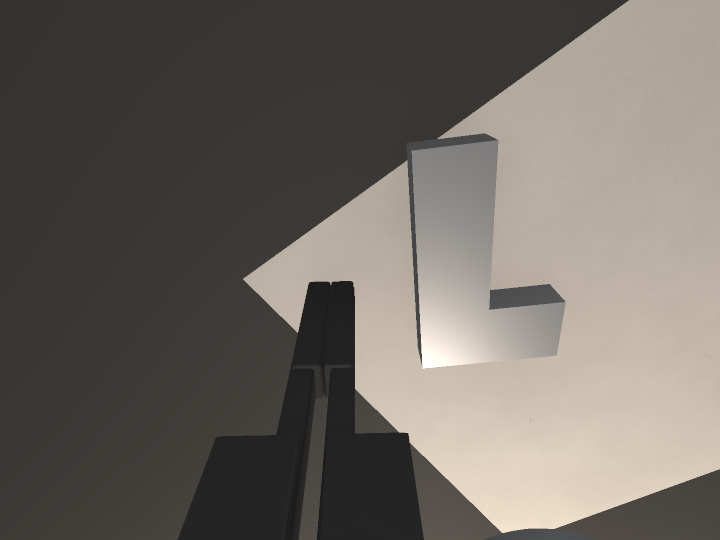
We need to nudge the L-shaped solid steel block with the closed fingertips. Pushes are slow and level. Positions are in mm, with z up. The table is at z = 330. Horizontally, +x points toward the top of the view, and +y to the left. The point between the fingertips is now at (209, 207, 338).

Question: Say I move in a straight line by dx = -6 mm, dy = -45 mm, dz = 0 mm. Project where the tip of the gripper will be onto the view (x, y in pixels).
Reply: (452, 309)

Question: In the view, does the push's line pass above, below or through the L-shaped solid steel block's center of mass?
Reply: Below it

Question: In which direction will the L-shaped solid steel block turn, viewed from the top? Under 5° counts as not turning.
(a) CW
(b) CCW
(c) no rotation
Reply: b
